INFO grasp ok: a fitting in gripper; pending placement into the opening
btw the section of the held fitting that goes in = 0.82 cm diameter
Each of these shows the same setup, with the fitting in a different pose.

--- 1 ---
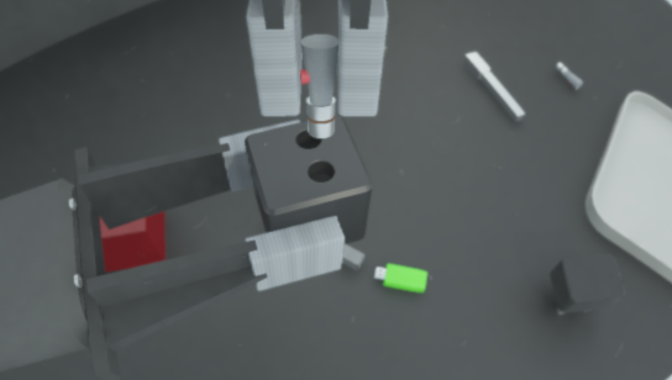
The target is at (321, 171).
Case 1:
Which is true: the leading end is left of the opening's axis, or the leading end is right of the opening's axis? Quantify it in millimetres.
right, 0.2 mm
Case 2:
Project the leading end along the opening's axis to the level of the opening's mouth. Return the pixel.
(321, 180)
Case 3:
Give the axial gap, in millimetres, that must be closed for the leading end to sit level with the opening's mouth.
26.2 mm

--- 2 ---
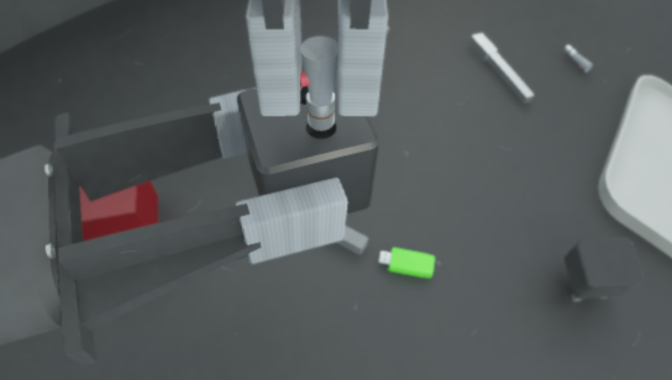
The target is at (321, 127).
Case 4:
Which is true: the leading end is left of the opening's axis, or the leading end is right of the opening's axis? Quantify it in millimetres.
0.0 mm
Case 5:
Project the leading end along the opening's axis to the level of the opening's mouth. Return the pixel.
(321, 127)
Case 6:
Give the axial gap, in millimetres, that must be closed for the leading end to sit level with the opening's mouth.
2.8 mm

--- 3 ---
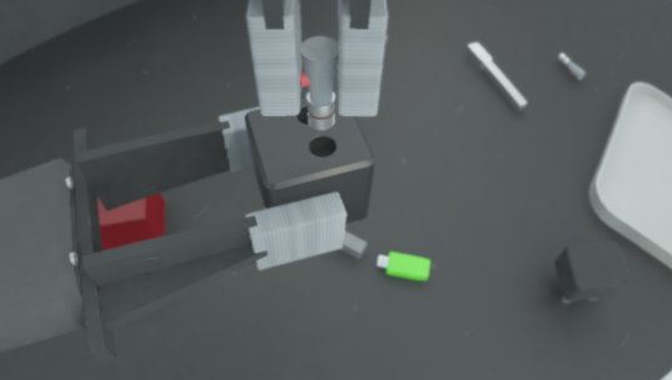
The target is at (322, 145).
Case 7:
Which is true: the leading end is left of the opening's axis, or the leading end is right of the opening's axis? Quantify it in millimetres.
left, 0.3 mm
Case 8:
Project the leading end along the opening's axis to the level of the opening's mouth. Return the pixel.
(321, 156)
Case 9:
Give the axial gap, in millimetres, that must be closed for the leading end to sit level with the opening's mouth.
18.2 mm

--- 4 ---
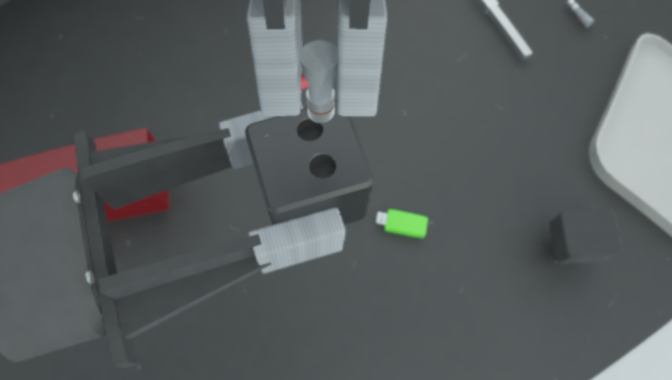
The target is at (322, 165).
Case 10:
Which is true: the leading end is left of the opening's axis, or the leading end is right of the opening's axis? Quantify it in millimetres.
left, 0.2 mm
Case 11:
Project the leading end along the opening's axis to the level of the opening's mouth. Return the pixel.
(321, 147)
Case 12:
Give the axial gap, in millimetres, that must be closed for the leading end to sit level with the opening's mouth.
24.6 mm

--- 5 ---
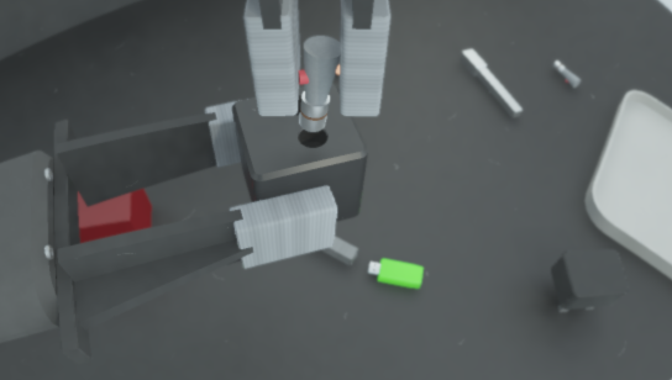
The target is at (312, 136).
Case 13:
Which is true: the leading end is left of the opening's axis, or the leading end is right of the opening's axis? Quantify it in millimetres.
left, 0.2 mm
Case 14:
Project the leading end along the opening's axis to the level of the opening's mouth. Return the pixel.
(312, 143)
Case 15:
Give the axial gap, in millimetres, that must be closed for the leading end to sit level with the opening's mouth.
9.6 mm
